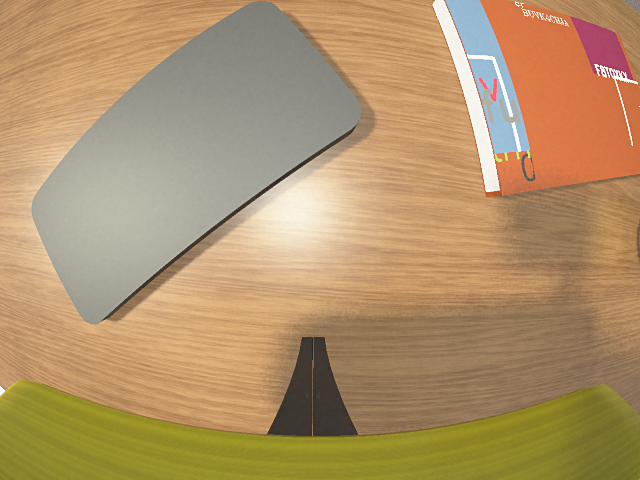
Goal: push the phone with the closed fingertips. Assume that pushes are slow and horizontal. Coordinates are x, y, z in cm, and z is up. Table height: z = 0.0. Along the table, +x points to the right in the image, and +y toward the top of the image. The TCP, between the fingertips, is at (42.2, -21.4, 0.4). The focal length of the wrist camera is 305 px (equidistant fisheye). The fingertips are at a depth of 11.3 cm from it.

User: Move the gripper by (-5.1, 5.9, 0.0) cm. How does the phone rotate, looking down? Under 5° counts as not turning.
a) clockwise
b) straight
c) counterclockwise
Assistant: b

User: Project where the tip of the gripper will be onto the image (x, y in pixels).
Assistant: (181, 190)
